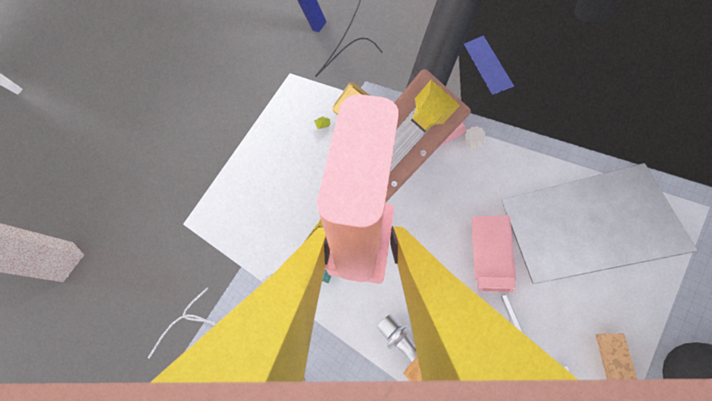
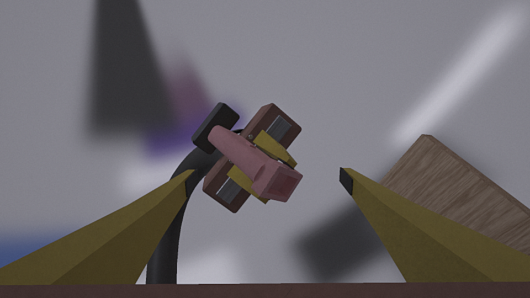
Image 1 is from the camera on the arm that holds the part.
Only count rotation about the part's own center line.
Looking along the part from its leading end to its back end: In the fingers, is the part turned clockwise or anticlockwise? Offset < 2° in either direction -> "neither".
Anticlockwise
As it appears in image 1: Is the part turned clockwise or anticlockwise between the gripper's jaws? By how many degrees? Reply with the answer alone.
10° clockwise
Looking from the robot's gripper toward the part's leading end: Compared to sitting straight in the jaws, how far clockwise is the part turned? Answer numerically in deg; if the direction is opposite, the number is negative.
10
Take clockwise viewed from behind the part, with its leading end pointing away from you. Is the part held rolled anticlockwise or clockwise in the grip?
Clockwise
